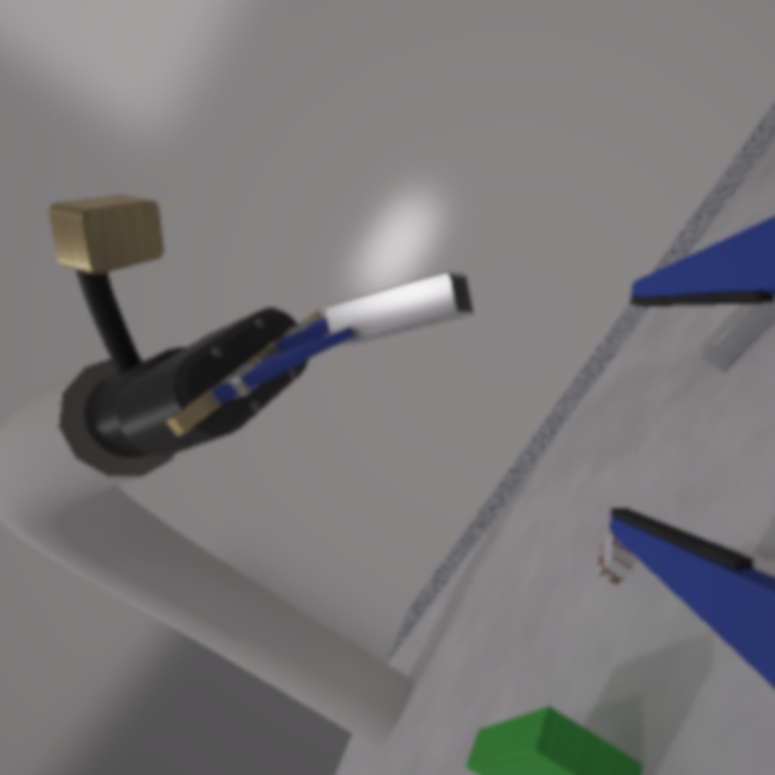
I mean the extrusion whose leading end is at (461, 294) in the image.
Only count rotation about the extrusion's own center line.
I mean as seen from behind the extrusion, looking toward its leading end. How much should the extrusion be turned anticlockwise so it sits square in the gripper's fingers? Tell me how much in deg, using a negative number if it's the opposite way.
-25
